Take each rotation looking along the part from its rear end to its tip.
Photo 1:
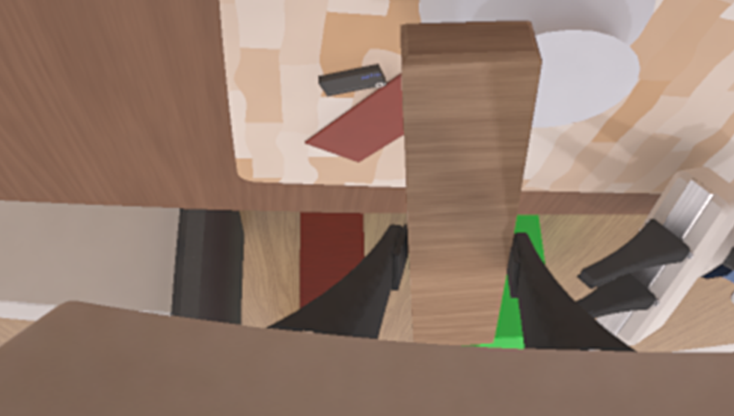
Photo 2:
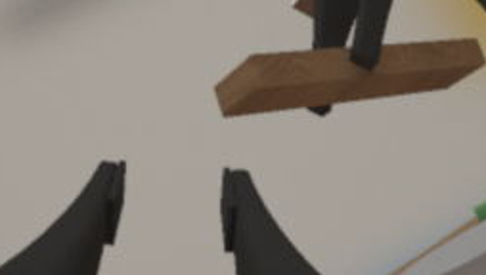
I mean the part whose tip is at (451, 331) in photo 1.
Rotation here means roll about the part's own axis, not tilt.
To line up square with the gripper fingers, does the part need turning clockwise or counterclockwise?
clockwise
